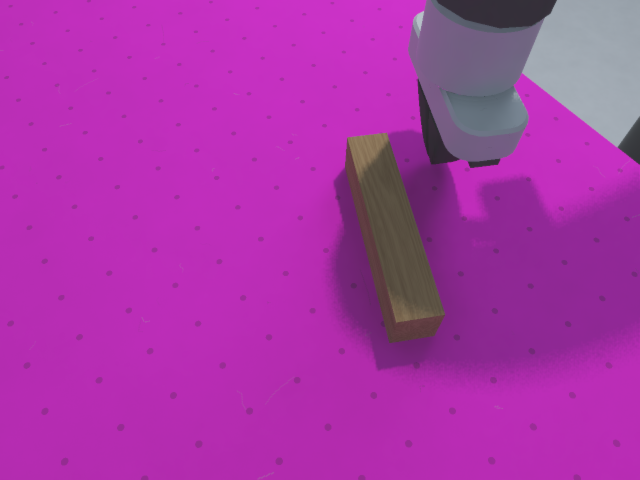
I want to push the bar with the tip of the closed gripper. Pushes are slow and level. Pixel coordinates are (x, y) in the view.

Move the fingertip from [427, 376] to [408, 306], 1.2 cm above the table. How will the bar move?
It slides along with almost no turn.
